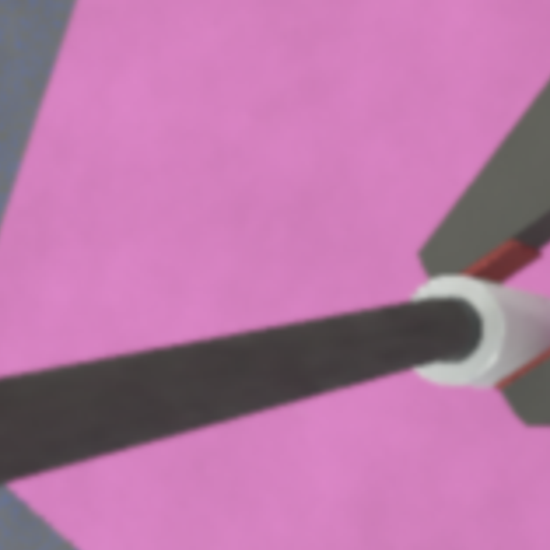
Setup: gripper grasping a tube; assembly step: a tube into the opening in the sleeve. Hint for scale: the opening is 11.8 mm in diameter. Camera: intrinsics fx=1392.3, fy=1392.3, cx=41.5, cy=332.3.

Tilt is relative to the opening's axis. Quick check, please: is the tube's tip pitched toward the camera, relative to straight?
No
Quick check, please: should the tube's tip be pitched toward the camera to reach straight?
Yes
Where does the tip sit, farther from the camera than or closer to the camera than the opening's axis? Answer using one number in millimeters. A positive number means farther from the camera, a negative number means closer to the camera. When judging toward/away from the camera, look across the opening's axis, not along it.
0
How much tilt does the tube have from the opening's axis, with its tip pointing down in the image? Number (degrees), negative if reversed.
-9
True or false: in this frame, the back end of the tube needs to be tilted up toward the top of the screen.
True
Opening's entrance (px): (449, 330)
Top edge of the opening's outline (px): (455, 295)
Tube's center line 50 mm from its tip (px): (293, 362)
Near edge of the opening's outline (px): (483, 335)
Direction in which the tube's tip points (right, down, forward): [0.62, -0.09, 0.78]
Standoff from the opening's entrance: 5 mm
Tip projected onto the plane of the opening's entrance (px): (449, 330)
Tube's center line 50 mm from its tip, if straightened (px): (290, 306)
